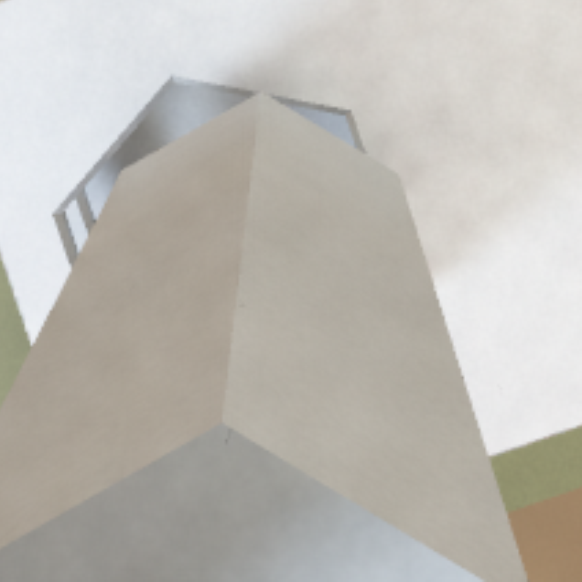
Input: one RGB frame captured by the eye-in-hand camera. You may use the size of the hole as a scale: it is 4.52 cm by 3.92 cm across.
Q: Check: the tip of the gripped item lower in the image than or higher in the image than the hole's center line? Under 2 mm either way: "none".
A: none
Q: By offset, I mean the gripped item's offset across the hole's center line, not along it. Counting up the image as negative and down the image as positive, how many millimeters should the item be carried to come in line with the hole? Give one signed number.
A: +1.4 mm
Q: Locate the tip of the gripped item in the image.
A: (259, 253)
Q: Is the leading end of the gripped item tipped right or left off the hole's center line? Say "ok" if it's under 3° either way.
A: ok
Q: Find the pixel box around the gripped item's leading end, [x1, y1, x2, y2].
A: [119, 101, 398, 406]
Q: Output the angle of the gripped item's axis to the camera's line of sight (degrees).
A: 13°
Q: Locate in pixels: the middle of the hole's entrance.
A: (231, 249)
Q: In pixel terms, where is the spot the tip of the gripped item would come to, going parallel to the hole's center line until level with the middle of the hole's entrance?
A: (261, 238)
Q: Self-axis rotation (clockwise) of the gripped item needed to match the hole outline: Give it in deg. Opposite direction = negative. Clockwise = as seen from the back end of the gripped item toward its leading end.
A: -20
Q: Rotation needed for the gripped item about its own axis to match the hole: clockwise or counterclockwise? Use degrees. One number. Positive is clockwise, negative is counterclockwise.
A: -20
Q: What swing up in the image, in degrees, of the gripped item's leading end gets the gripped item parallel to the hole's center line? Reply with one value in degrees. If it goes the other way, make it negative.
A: +1
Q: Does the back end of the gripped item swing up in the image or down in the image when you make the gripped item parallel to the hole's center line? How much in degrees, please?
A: Down, 1°
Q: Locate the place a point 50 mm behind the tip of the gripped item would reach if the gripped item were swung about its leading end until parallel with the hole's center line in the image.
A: (241, 386)
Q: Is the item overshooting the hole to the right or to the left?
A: right
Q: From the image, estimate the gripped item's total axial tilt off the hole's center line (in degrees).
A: 2°
